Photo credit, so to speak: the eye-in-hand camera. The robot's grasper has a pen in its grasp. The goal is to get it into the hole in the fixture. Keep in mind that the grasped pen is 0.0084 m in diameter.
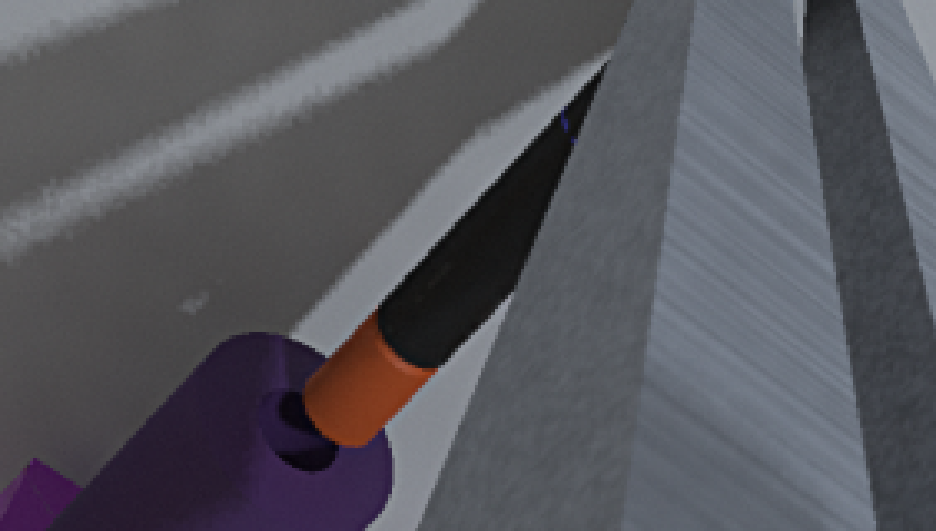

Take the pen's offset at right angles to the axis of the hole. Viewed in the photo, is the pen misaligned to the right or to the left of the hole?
Right
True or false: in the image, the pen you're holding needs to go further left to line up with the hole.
True
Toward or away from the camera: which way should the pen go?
Toward the camera
